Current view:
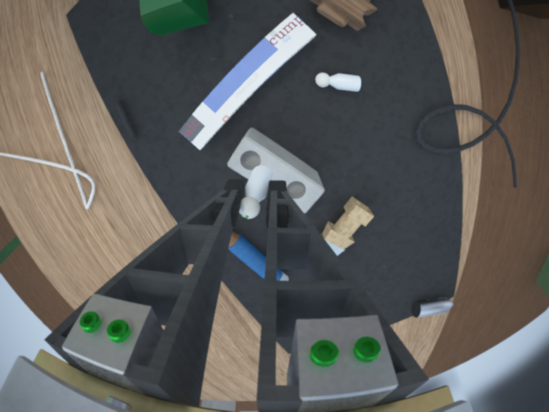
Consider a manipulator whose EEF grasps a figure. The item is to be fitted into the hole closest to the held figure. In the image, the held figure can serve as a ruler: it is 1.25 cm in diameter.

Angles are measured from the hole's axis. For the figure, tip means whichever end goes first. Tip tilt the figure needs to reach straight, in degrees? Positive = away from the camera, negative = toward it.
+20°
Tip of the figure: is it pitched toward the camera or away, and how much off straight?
Toward, 20°
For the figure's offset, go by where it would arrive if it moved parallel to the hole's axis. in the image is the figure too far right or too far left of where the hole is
too far right
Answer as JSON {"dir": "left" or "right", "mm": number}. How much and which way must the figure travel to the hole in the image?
{"dir": "left", "mm": 9.8}
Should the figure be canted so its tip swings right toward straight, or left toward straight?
Left
